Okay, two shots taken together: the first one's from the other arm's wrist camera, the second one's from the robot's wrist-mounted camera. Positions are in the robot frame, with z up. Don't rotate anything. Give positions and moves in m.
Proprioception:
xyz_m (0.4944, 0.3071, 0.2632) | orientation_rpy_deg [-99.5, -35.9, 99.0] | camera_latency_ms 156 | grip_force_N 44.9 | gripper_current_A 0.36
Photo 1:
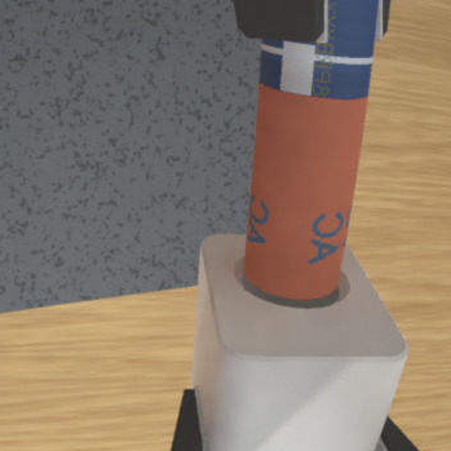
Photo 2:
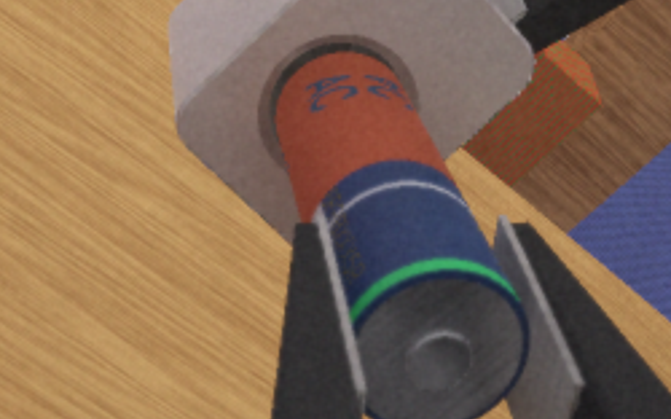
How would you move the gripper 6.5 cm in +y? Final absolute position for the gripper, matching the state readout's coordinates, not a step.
(0.4944, 0.3721, 0.2632)
